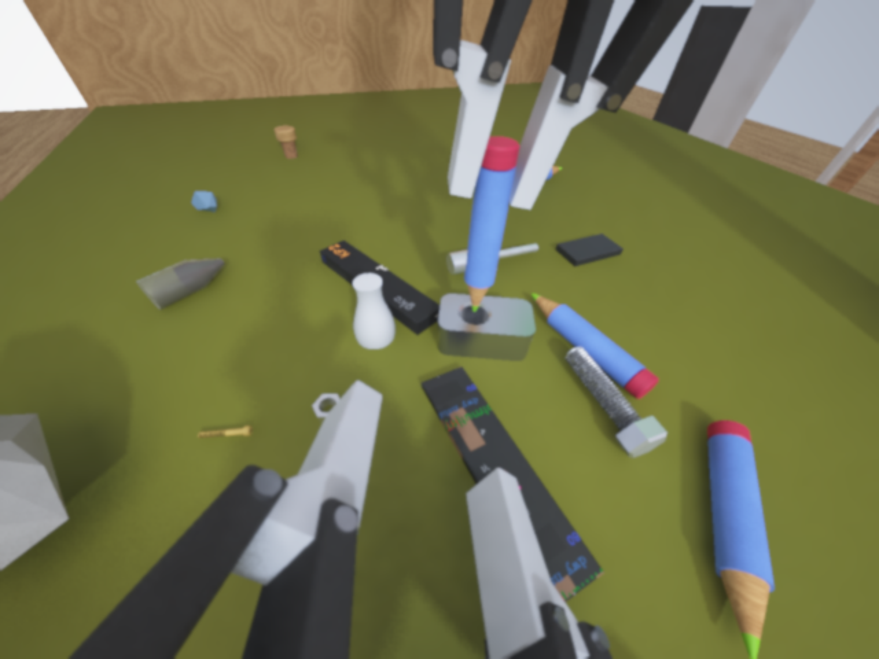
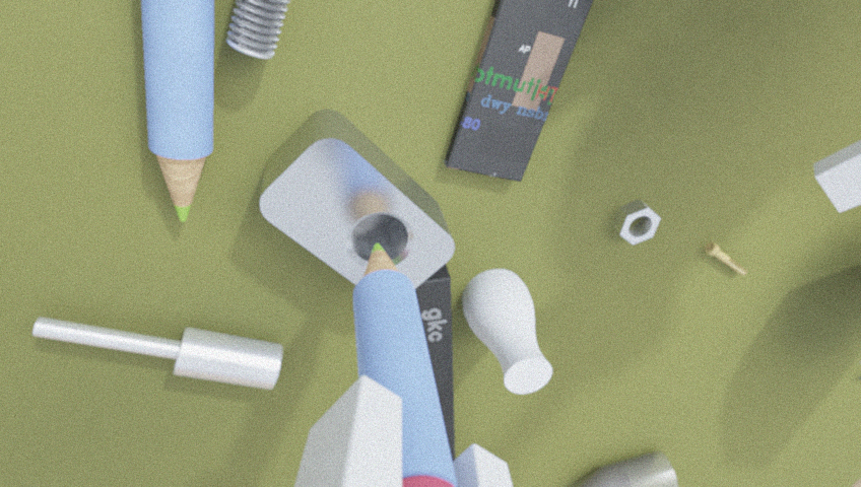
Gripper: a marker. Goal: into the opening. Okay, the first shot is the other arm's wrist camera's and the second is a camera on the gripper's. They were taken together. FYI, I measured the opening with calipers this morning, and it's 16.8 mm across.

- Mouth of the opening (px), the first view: (474, 313)
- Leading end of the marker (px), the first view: (474, 311)
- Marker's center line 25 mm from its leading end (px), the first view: (479, 275)
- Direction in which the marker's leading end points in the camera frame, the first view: [-0.04, 0.71, 0.71]
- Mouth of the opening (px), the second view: (380, 241)
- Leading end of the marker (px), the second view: (377, 245)
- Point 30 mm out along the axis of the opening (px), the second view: (393, 306)
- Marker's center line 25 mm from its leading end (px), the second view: (384, 299)
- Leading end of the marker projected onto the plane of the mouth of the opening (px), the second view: (377, 245)
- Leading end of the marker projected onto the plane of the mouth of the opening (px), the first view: (474, 311)
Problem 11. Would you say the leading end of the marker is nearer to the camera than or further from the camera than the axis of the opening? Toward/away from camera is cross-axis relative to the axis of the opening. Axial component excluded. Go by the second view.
Further
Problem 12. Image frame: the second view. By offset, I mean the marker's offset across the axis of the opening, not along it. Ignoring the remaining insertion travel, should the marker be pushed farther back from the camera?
No.
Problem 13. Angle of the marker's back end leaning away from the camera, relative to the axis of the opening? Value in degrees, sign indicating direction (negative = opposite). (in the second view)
0
